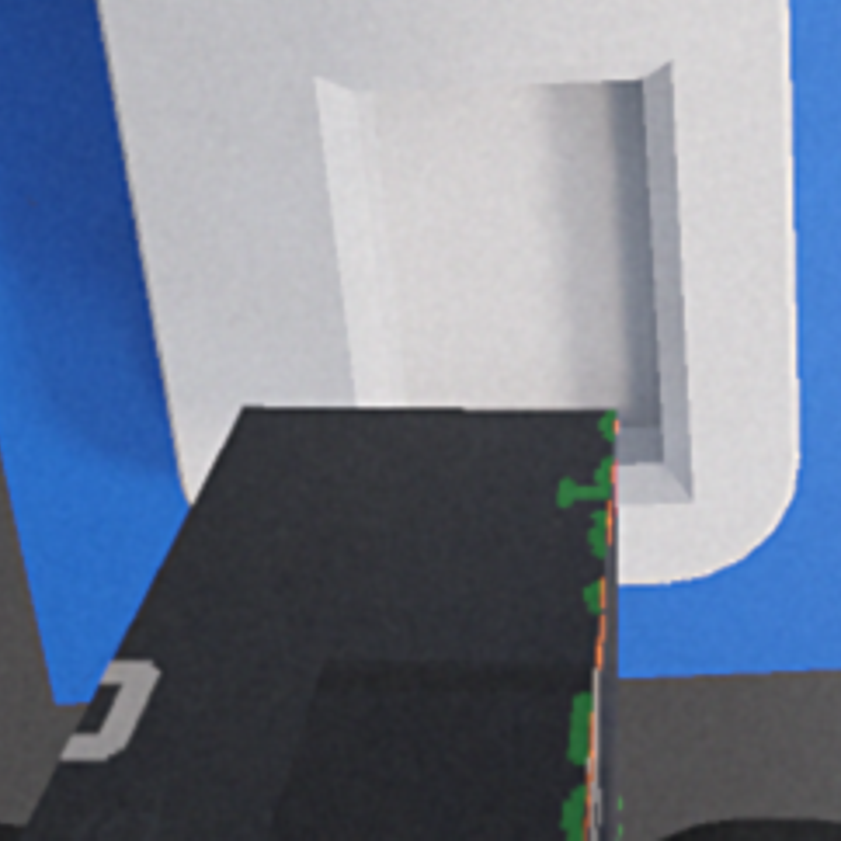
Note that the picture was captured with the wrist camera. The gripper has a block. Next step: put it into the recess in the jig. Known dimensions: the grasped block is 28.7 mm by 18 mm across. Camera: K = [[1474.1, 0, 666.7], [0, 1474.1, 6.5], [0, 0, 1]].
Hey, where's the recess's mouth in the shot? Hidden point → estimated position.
(513, 300)

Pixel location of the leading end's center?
(442, 650)

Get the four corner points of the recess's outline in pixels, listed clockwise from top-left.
(348, 103), (642, 89), (664, 480), (396, 492)

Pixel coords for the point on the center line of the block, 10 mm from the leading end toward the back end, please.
(407, 811)

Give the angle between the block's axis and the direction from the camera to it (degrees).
42

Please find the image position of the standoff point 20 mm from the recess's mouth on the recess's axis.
(481, 481)

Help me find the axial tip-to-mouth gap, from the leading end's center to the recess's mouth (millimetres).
27.7

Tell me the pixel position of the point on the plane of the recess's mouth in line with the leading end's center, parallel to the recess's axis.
(497, 360)

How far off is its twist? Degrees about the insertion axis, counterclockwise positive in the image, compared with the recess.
-3

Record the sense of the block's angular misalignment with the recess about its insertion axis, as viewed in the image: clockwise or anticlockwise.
clockwise

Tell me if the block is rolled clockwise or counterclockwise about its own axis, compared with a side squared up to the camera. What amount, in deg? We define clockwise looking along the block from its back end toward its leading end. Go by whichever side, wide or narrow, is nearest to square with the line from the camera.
13 degrees counterclockwise

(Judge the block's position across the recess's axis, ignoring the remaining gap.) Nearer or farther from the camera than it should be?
farther

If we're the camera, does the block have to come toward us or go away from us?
toward us

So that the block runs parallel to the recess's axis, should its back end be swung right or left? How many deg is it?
1 degree right

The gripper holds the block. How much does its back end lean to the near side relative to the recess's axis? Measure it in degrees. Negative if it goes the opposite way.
0
